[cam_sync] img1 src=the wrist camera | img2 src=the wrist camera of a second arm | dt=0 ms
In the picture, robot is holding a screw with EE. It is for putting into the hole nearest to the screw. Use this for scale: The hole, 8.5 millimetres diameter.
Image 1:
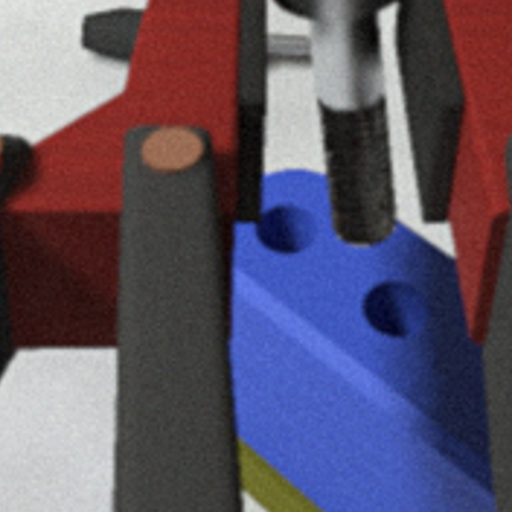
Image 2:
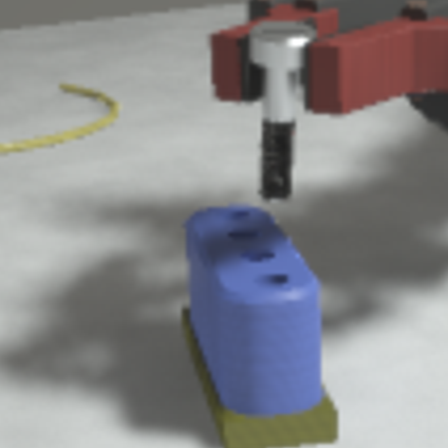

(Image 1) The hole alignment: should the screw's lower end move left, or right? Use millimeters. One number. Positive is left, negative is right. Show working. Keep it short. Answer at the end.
Leading end at (364, 224), hole at (395, 308)
Gap along the axis ≈ 15.6 mm
Pushed straight in, it lands at (353, 312)
Its miss has a component of 41.1 px left
Scale that way ≈ 7.96 px/mm
Offset = 41.1 / 7.96 = 5.2 mm
So: -5.2
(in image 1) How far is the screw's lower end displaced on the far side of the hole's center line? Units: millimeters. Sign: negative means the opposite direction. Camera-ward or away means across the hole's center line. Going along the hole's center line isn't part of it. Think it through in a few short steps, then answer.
Image 1: leading end at (364, 224), hole at (395, 308)
Image 2: leading end at (274, 196), hole at (257, 255)
Let g be the gap along the axis, d the offset away from image 1's camera, and s the offset to the right in image 1
s ≈ -5.2 mm
In image 1 it looks 8.5 mm out along the axis: 0.64 g + 0.77 d + 0.02 s = 8.5
In image 2 it looks 14.0 mm out along the axis: 0.95 g - 0.2 d + 0.23 s = 14.0
Solving: g = 15.6 mm, d = -1.8 mm
So: -1.8
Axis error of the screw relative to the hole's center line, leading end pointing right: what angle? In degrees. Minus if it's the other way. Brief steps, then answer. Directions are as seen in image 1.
Leading end at (364, 224)
30 mm back along its center line: (343, 14)
If it were straight, that would be at (390, 24)
The difference has a component of 49.3 px left
At about 9.33 px/mm, that's 49.3 / 9.33 = 5.3 mm
Its rear end leans asin(5.3 / 30) = 10° that way, so its leading end points right
So: 10
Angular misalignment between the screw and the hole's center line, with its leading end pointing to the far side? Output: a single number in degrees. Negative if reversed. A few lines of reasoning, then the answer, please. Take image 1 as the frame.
If it were straight, the screw would be seen about 43° from end-on
It's seen about 46° from end-on
Its rear end leans 46 - 43 = 3° to the far side, so its leading end points to the near side
So: -3
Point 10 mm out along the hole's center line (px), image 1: (404, 253)
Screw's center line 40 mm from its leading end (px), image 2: (283, 32)
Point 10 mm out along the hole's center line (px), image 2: (255, 216)
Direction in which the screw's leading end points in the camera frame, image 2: [-0.07, 0.86, 0.50]
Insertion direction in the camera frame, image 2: [0.02, 0.93, 0.36]
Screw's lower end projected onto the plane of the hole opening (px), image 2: (277, 258)
